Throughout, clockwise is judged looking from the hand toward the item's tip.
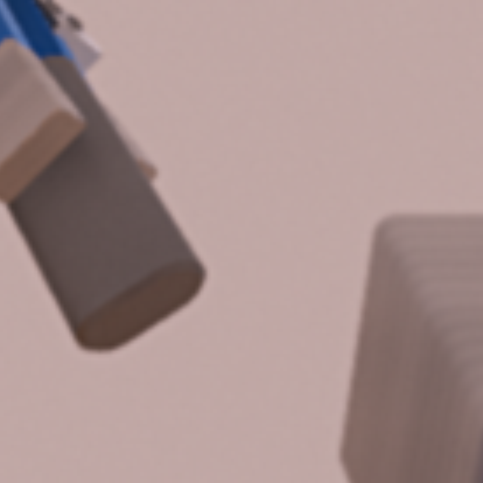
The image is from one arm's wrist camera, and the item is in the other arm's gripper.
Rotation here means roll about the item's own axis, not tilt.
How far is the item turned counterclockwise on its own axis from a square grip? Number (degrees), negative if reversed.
11
